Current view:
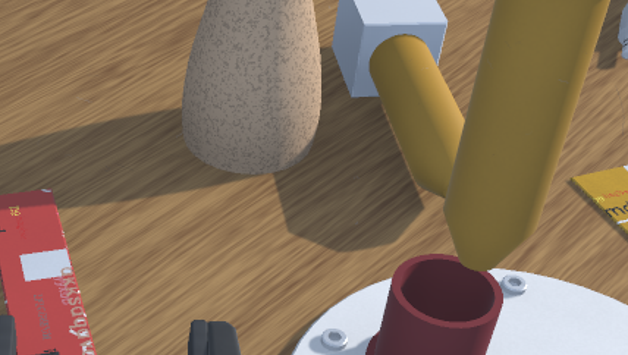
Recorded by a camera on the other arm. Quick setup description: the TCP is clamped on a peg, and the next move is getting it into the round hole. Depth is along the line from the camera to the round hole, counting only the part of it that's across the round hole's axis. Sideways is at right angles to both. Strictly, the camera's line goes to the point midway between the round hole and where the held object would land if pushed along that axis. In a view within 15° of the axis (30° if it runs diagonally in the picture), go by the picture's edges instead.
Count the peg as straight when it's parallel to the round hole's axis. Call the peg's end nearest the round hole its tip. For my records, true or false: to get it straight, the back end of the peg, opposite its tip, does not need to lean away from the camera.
True
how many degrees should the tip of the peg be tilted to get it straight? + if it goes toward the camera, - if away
-5°
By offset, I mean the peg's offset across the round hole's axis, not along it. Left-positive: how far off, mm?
-4.3 mm
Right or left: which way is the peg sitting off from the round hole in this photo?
right
